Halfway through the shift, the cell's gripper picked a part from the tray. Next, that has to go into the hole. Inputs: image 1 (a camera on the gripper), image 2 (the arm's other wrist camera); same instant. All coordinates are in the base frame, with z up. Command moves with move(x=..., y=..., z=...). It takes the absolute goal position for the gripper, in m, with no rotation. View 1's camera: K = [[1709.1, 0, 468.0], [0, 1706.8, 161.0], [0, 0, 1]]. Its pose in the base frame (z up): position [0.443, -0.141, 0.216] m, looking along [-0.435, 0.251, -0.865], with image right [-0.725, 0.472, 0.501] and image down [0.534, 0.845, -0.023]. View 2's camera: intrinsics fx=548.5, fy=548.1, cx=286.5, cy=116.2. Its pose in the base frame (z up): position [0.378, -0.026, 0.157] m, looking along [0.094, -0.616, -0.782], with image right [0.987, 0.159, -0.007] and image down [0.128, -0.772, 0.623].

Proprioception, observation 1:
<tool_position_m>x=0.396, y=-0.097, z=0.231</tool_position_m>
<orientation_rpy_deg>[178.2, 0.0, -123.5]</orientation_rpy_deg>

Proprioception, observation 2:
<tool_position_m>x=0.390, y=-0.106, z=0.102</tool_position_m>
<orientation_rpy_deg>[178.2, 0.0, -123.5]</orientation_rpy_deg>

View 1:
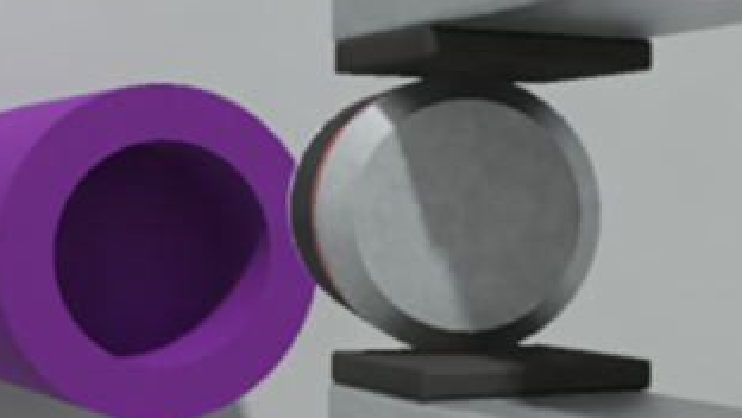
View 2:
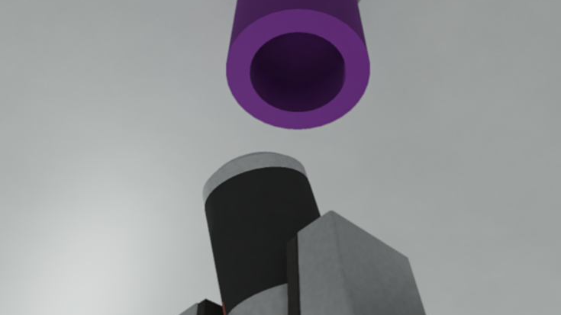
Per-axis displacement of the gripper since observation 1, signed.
x=-0.006, y=-0.009, z=-0.129

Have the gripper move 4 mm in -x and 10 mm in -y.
move(x=0.386, y=-0.116, z=0.102)

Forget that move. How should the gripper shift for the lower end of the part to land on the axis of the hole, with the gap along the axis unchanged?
move(x=0.399, y=-0.106, z=0.102)
